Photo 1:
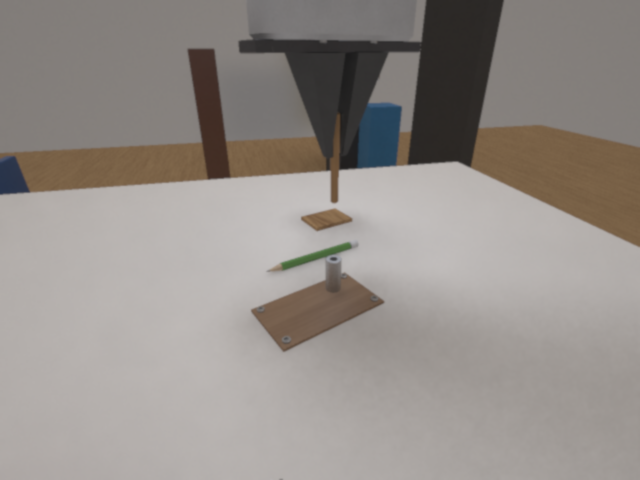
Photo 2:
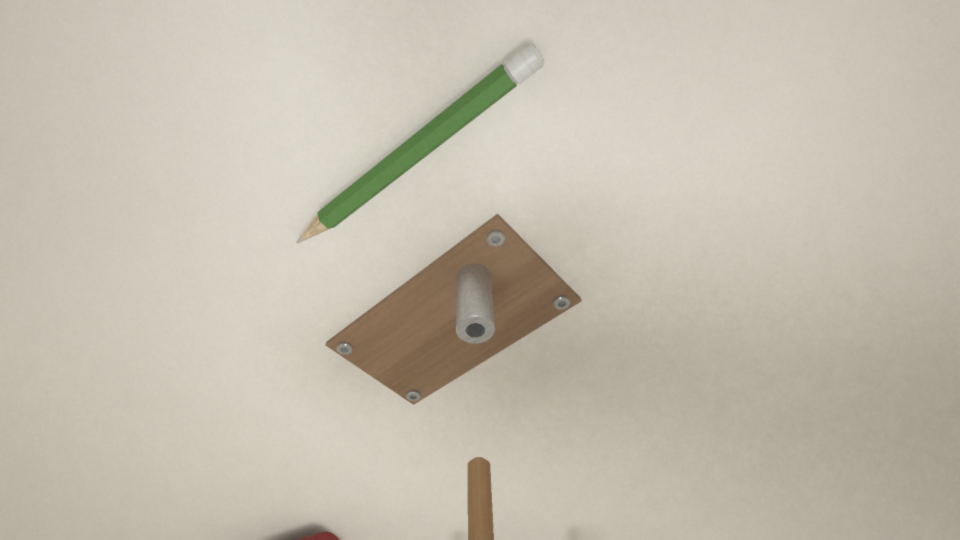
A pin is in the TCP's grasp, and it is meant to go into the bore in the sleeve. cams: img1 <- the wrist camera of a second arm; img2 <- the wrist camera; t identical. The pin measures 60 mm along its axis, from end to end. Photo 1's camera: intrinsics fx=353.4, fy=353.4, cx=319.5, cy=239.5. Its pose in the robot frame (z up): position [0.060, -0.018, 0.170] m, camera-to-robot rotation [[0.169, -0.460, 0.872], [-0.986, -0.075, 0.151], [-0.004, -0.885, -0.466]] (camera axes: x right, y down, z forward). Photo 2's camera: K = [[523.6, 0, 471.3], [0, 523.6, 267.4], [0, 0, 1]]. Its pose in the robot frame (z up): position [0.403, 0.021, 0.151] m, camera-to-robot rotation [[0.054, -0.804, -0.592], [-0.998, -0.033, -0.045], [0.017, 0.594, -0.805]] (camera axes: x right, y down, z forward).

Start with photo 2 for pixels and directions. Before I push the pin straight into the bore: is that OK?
Yes. It's lined up and straight, so push it straight in.
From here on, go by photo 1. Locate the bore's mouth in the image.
(333, 258)
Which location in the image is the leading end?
(334, 202)
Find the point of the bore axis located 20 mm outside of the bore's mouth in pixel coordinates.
(334, 235)
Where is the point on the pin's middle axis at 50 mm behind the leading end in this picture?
(335, 129)
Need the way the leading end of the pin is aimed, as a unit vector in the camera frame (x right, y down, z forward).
[0.00, 0.88, 0.47]
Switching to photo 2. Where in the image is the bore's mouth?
(475, 330)
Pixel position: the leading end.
(478, 461)
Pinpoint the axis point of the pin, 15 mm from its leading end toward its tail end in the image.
(480, 522)
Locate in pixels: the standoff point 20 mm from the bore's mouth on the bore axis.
(476, 379)
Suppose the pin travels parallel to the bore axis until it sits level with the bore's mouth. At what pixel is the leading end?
(474, 330)
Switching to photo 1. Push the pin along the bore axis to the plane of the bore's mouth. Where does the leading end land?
(333, 258)
